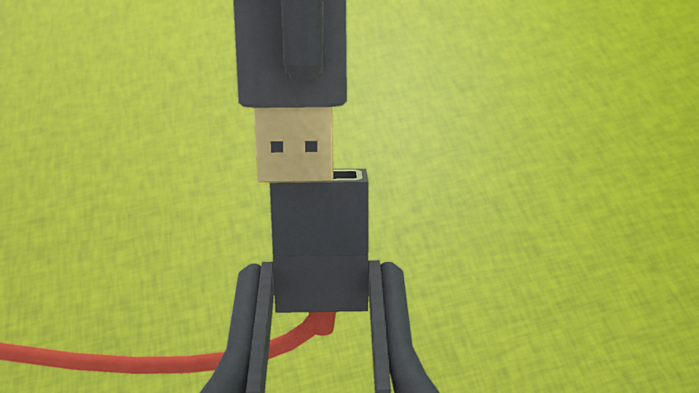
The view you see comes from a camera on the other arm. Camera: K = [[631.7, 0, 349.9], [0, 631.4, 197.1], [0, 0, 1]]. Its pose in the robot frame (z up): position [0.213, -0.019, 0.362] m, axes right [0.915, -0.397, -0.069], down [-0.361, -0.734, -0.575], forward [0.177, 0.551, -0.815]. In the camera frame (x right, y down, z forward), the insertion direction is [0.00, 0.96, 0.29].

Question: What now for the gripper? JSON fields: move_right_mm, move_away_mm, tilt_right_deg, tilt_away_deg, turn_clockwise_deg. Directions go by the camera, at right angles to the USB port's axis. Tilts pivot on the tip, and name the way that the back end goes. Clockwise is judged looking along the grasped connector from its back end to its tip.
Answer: {"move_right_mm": 4.0, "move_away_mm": 7.5, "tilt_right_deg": 0, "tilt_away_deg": -3, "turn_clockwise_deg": 0}
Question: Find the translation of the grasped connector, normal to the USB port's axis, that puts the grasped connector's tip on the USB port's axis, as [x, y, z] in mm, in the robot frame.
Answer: [5.3, 4.5, -5.0]
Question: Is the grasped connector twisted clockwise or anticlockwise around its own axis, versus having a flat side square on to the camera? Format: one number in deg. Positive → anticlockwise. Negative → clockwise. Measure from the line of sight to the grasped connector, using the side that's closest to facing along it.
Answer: -4
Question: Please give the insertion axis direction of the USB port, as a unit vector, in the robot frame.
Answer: [-0.29, -0.54, -0.79]
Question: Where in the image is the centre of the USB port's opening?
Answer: x=319, y=175
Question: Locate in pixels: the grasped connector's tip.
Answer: x=296, y=179
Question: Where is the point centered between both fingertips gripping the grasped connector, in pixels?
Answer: x=306, y=71
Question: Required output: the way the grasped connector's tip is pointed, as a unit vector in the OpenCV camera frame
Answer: [0.01, 0.97, 0.25]
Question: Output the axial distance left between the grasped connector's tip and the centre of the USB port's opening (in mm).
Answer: 1
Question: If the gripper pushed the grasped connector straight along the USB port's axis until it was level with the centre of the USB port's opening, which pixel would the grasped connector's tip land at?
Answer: x=296, y=188
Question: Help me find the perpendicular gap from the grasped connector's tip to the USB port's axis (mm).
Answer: 9
